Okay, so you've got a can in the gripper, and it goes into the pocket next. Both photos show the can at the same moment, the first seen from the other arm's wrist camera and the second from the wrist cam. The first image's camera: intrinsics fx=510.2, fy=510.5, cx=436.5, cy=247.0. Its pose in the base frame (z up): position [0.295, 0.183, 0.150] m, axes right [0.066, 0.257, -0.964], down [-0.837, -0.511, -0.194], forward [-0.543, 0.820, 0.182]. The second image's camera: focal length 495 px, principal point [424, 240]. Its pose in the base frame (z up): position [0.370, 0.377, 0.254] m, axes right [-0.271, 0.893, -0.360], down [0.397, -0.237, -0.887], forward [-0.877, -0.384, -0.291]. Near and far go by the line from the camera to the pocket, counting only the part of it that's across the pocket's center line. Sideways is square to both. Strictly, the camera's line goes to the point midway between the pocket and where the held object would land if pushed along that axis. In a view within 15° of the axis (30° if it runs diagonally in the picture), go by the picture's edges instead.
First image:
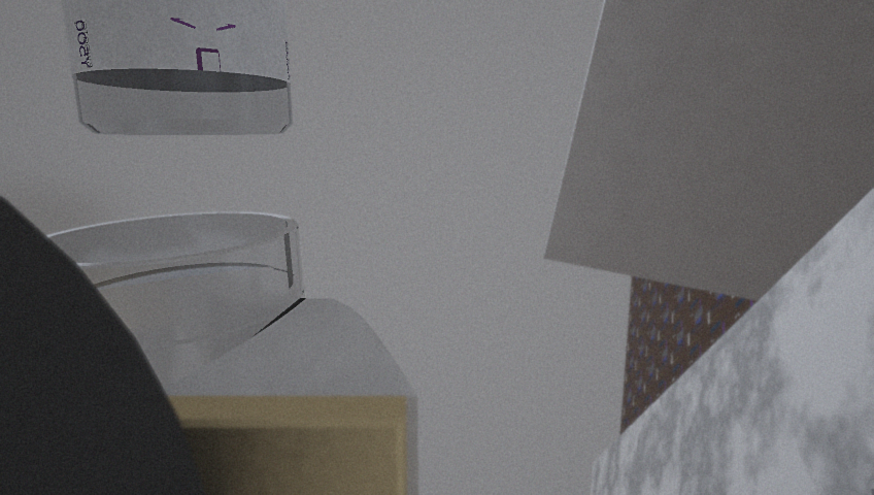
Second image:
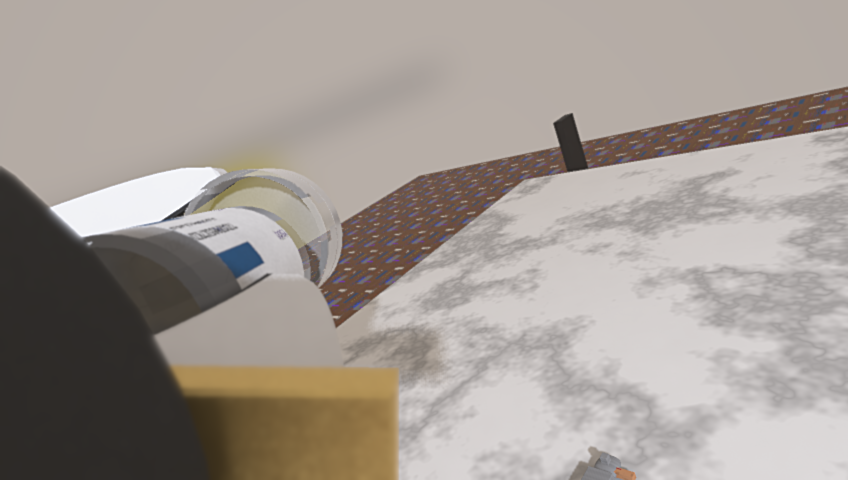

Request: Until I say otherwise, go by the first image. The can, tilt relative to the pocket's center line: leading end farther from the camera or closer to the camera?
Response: Closer
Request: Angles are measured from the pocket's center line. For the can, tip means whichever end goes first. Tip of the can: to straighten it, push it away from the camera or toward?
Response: Away
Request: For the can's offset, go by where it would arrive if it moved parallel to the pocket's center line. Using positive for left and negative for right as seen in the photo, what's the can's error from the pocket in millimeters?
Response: -7 mm
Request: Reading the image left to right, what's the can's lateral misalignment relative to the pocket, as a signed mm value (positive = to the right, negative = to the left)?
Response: +7 mm
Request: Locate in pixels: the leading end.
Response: [195, 133]
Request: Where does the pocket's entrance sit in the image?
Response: [169, 232]
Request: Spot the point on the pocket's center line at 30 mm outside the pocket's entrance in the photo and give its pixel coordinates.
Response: [146, 81]
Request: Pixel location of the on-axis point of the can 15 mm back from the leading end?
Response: [187, 56]
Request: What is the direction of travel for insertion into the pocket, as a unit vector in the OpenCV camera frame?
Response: [0.02, 0.97, 0.23]
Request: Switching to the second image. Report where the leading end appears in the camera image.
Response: [249, 268]
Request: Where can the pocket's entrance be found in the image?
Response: [253, 245]
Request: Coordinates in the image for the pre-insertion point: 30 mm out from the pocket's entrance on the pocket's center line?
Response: [212, 262]
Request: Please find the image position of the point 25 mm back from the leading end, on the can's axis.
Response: [214, 288]
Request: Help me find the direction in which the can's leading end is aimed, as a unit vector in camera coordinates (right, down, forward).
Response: [0.01, -0.14, 0.99]
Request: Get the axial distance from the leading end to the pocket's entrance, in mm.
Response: 20
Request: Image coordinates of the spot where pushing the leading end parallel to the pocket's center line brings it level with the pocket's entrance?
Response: [271, 256]
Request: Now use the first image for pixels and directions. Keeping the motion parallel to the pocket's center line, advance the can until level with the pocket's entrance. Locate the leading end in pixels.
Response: [207, 228]
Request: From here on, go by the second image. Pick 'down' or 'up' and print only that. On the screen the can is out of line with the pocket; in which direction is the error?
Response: down
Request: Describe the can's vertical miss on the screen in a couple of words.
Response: Too far down
